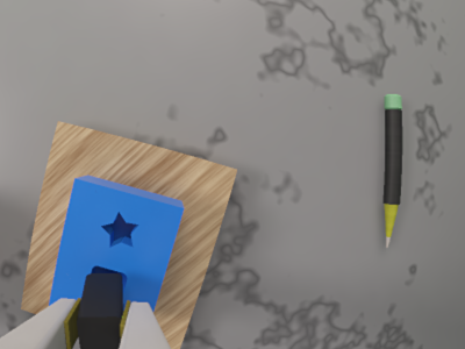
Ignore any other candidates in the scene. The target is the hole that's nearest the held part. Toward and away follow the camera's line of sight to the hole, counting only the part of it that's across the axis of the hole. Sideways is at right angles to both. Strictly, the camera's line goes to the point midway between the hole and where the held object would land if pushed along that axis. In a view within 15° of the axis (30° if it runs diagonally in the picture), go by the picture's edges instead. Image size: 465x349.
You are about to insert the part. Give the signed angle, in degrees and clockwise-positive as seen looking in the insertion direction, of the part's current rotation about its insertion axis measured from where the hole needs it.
-15°
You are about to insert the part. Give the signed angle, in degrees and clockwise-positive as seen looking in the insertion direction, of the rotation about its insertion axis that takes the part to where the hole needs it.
+15°
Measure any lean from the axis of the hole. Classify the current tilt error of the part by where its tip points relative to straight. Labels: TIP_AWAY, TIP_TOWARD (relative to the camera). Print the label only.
TIP_TOWARD
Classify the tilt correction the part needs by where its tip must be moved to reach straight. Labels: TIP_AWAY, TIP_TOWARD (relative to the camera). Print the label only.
TIP_AWAY
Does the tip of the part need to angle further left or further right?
Further right
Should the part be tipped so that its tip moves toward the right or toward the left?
Its tip should move toward the right.
